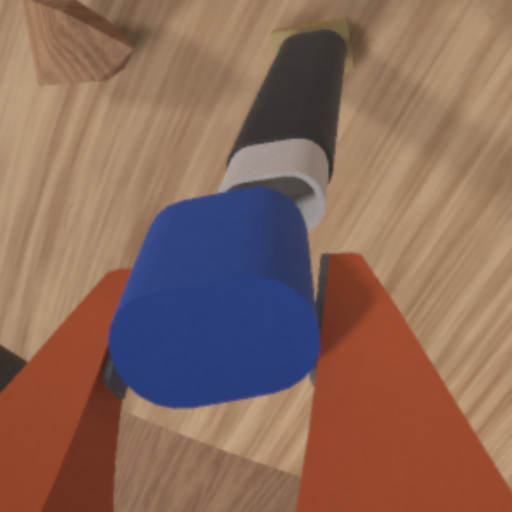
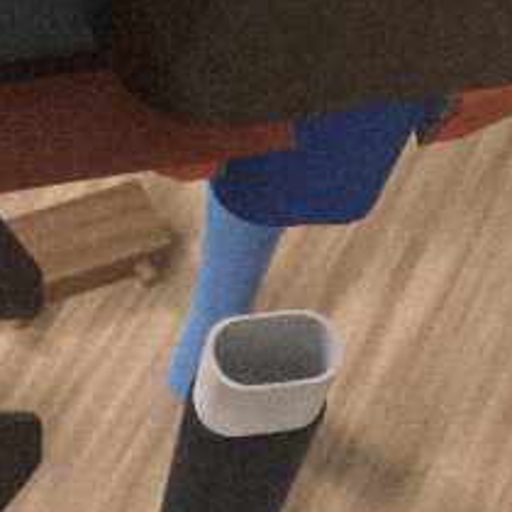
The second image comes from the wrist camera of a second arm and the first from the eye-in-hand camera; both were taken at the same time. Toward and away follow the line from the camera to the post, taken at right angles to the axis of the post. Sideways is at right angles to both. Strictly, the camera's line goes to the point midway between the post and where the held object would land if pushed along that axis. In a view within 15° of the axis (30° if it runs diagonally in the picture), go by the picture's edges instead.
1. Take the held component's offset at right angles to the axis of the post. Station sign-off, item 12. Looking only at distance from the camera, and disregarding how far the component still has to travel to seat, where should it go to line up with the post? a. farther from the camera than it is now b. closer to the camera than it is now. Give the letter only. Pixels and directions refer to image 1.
a
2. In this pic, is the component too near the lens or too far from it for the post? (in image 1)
Too near
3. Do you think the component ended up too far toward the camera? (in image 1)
Yes
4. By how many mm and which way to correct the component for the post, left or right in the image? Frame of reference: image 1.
5.1 mm right
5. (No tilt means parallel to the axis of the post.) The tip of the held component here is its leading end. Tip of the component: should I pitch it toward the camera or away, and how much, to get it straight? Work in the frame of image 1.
Toward, 8°
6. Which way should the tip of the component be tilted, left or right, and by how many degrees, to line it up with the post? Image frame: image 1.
Right, 4 degrees
